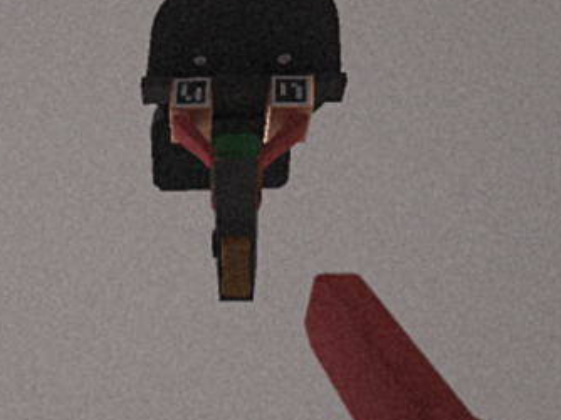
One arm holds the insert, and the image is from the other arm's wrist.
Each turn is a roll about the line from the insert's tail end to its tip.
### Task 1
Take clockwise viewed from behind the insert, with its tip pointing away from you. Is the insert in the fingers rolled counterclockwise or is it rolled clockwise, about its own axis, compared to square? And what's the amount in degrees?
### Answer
clockwise, 3.1°
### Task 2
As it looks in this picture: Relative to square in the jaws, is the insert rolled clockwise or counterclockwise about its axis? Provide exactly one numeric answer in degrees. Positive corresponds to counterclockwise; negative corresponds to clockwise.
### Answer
3.1
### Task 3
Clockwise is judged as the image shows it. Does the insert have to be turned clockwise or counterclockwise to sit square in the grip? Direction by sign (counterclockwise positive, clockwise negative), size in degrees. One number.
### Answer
-3.1
